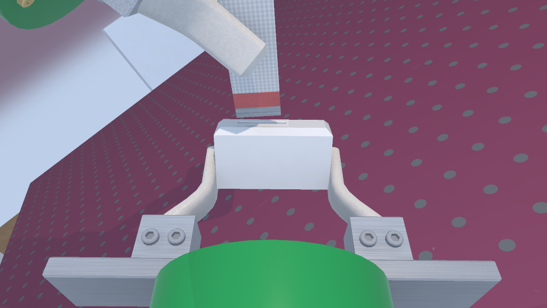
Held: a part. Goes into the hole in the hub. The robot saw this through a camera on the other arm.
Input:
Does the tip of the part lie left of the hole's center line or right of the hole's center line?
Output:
left
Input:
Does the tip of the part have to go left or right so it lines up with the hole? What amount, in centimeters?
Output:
0.12 cm right
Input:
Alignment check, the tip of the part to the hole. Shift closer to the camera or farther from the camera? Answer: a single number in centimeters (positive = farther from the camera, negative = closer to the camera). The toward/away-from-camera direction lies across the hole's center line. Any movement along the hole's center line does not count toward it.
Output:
0.22
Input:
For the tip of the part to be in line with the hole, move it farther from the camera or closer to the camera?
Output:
farther
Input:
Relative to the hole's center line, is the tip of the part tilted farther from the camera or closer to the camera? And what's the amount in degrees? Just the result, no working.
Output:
20° farther
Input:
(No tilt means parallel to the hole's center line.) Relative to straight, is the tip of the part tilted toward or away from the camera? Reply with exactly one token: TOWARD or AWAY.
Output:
AWAY
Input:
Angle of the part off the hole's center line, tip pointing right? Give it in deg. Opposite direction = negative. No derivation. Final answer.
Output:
5
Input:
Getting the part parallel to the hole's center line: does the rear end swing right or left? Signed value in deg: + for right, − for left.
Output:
5
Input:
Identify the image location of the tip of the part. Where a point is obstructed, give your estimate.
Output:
(258, 115)
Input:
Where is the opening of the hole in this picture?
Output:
(262, 122)
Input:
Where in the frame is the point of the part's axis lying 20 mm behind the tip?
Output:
(252, 66)
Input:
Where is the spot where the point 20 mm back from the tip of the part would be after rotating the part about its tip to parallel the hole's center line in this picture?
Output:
(258, 57)
